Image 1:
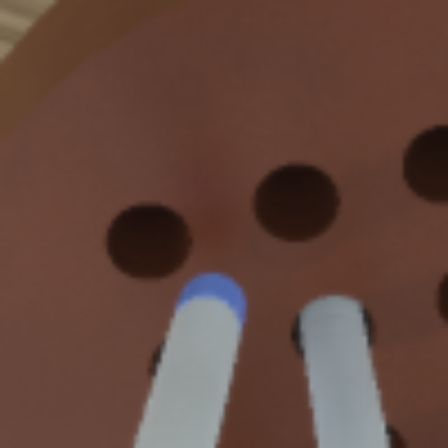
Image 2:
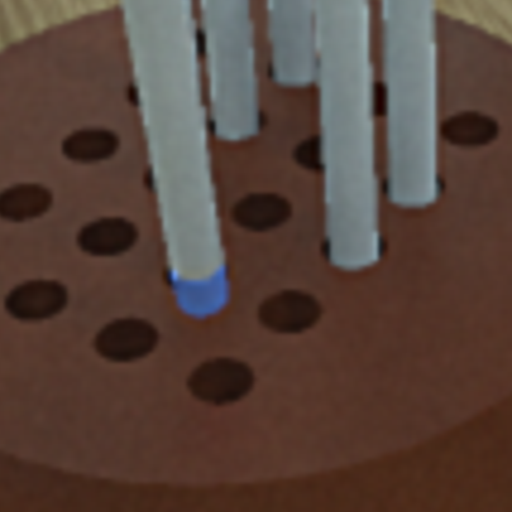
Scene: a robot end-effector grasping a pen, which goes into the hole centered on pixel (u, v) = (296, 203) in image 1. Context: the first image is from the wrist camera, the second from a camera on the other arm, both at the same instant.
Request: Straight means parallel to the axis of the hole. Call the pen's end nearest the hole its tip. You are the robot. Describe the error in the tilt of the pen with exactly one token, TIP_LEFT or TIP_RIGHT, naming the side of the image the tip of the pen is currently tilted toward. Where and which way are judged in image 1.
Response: TIP_RIGHT

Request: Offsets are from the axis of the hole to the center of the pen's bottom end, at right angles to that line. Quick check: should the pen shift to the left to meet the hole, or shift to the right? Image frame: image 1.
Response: It should shift to the right.

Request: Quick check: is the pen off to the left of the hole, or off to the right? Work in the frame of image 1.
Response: It's off to the left.

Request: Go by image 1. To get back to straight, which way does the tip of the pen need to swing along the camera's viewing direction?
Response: Toward the camera

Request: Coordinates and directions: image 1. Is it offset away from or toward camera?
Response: Away

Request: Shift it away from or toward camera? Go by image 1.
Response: Toward

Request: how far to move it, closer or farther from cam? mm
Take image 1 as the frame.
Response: closer, 6.5 mm
